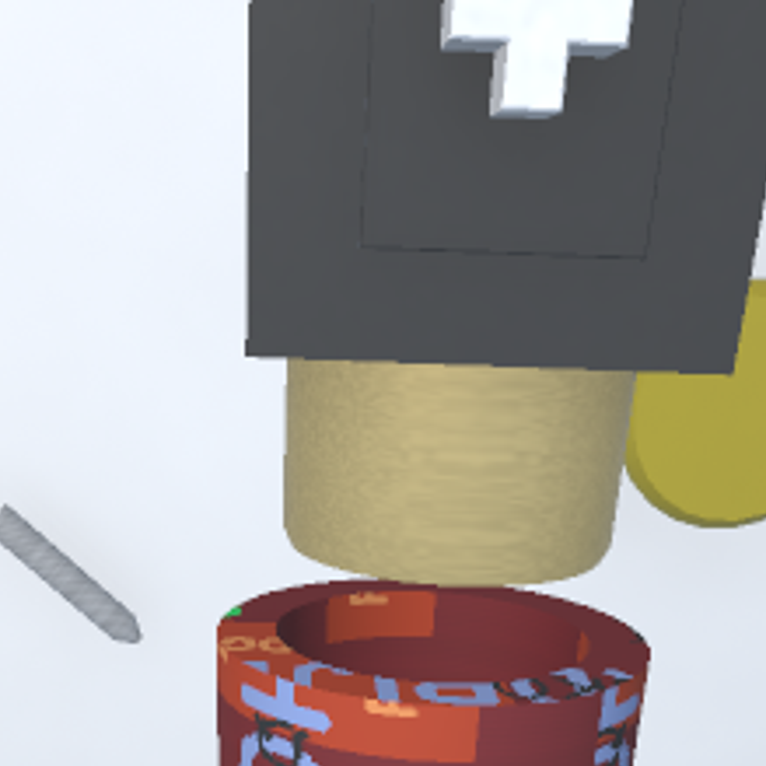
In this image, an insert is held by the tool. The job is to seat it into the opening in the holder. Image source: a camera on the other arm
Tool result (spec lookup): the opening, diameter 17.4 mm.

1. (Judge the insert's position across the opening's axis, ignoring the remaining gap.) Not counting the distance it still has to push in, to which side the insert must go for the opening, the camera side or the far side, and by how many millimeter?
To the far side, 2 mm.
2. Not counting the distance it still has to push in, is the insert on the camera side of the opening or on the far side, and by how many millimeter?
On the camera side, 2 mm.
